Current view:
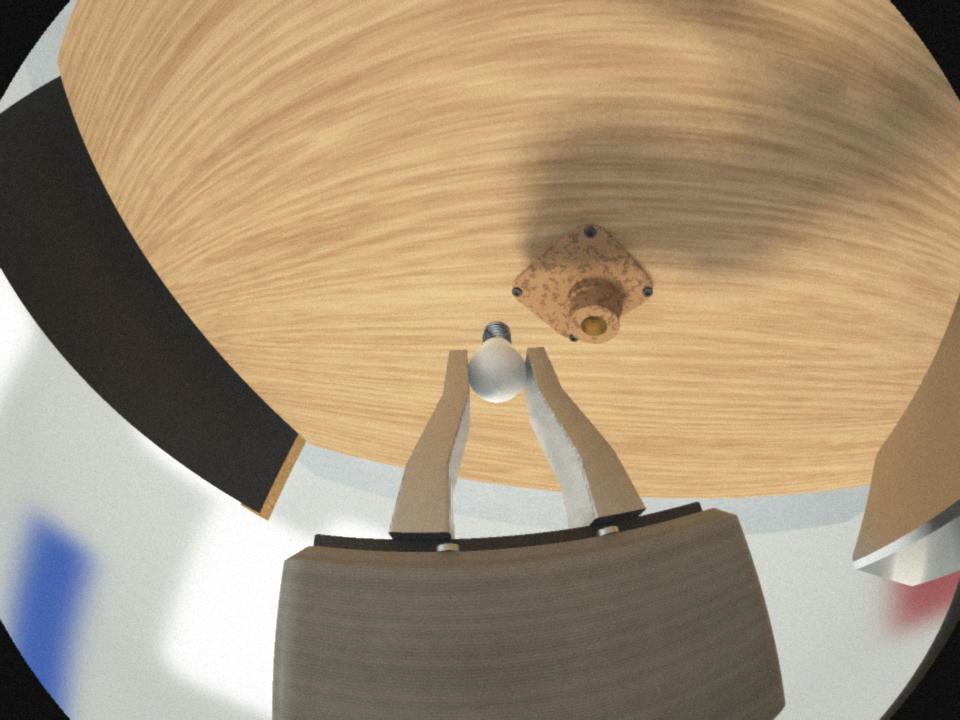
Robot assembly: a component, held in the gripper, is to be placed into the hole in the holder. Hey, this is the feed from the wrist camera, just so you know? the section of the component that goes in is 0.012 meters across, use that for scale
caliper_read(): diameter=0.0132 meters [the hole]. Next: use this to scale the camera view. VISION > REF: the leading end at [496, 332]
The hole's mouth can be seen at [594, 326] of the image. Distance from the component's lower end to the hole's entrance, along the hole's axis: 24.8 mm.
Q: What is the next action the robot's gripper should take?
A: Swing the component's tail end 12° left and 11° farther from the camera, pivoting on its leading end. Shift the component 42.7 mm right and 10.6 mm farther from the camera. Then guide it straight in.
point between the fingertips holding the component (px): [496, 367]
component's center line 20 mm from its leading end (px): [496, 362]
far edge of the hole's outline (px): [591, 335]
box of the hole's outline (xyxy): [580, 315, 607, 335]
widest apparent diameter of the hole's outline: 27 px
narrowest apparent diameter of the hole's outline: 20 px
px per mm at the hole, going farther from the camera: 1.5
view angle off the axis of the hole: 43°
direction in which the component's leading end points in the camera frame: [0.04, -0.63, 0.78]
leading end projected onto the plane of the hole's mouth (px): [508, 295]
